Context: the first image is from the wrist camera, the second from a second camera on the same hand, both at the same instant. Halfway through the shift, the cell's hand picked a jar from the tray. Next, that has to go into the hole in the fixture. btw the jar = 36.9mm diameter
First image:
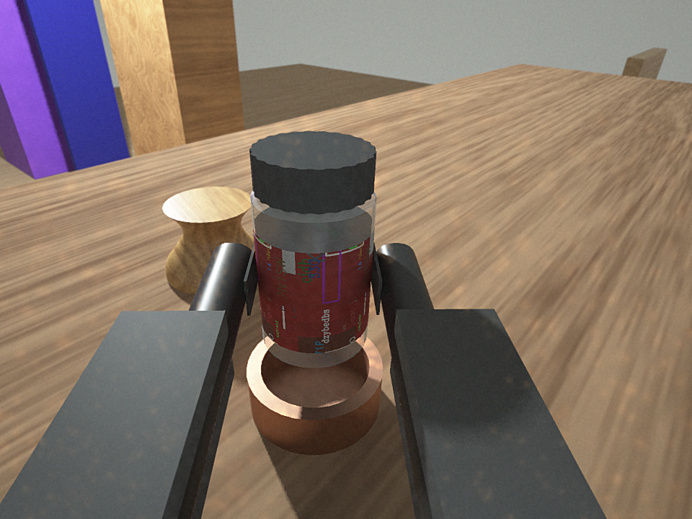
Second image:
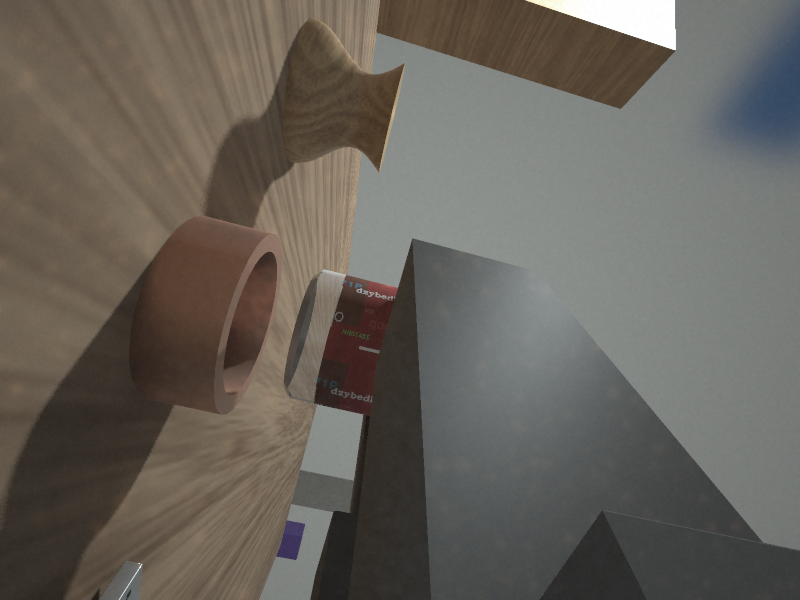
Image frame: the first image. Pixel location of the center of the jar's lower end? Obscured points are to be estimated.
[315, 334]
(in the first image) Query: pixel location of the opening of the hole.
[315, 364]
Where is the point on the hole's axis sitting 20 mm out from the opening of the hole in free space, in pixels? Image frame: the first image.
[314, 321]
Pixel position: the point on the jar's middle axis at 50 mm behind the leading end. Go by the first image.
[314, 206]
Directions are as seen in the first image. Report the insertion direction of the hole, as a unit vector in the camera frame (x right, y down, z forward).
[-0.03, 0.85, 0.52]
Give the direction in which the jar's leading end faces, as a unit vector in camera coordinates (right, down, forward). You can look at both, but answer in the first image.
[-0.03, 0.85, 0.52]
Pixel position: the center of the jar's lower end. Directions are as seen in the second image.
[301, 331]
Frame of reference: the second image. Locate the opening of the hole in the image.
[253, 322]
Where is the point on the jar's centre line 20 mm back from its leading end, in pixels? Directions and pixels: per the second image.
[370, 347]
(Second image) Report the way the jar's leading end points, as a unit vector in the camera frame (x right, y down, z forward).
[-0.97, -0.24, -0.10]
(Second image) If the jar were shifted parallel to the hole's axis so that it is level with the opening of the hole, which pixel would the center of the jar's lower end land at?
[255, 320]
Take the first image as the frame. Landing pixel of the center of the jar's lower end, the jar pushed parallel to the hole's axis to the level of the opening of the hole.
[315, 361]
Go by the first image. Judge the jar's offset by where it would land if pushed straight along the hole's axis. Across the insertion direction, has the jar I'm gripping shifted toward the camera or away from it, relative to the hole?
It has shifted away from the camera.
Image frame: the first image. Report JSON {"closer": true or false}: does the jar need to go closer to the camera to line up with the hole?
{"closer": true}
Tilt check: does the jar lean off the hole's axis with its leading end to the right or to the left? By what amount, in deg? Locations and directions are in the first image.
left, 0.1°
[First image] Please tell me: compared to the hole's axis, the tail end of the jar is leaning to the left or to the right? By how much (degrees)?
right, 0.1°
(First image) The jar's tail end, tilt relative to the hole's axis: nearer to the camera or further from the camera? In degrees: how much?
0.0°
